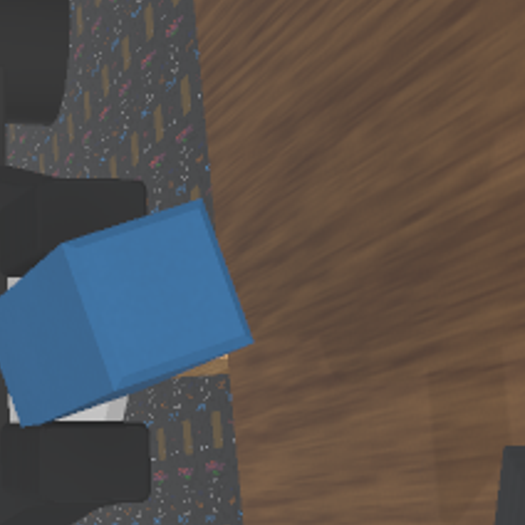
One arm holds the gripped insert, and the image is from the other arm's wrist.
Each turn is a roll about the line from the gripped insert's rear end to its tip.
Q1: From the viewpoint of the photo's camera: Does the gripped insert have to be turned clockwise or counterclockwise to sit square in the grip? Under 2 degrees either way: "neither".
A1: clockwise
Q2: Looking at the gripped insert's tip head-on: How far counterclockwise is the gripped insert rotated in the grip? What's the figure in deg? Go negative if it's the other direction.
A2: 18
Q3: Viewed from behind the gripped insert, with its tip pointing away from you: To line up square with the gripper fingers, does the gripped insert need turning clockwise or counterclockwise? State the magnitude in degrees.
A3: counterclockwise, 18 degrees
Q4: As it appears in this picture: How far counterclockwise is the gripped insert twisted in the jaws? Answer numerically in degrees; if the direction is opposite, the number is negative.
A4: 18
